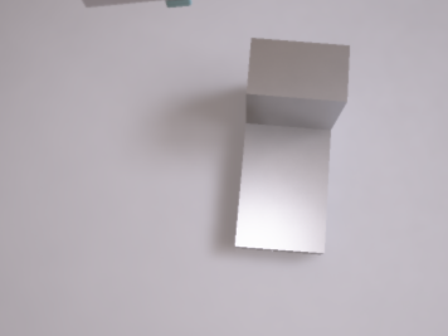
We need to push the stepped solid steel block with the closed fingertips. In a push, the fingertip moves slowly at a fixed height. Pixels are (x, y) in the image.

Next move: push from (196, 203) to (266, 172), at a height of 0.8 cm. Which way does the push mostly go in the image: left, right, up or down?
right

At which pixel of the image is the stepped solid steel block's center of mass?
(289, 129)

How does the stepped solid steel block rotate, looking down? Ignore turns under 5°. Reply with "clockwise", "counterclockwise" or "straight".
counterclockwise
